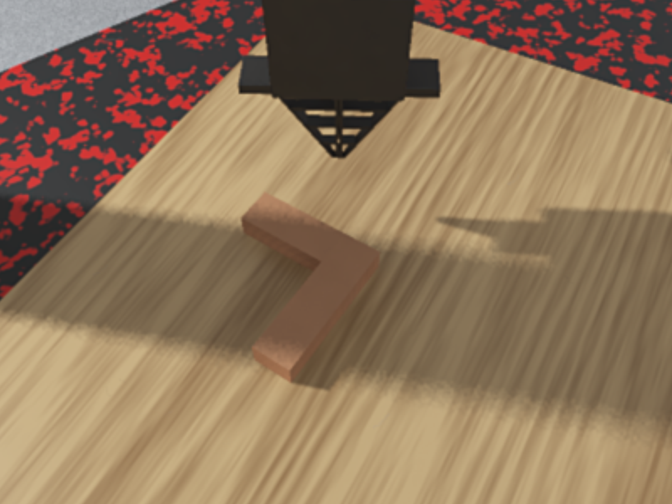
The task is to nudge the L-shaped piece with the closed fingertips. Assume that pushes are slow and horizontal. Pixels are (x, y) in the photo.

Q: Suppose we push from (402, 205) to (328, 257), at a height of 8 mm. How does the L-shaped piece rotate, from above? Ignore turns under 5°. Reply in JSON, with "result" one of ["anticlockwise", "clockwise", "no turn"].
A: {"result": "no turn"}
